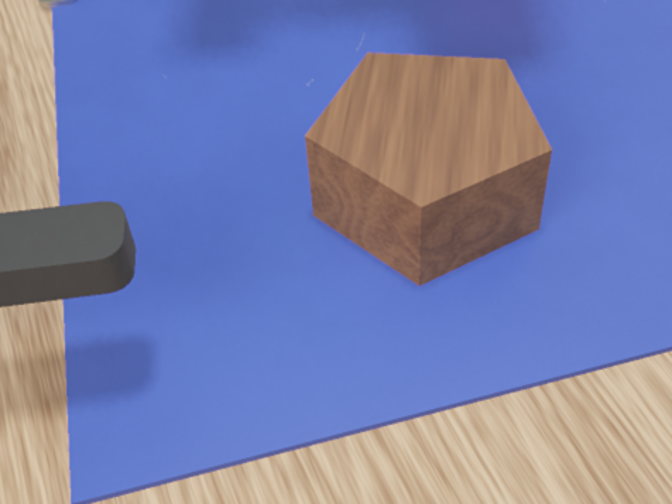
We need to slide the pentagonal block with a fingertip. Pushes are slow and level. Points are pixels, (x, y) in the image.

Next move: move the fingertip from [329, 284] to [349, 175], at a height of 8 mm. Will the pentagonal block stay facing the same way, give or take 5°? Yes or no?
No
